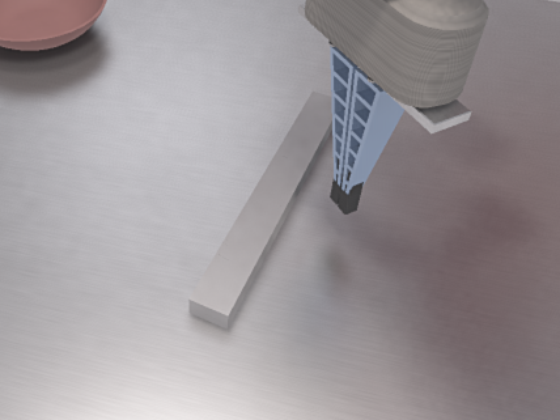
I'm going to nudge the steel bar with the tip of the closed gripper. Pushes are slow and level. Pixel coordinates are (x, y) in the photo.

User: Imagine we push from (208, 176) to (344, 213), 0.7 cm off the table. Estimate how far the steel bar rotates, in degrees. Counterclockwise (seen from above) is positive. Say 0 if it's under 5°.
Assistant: 34
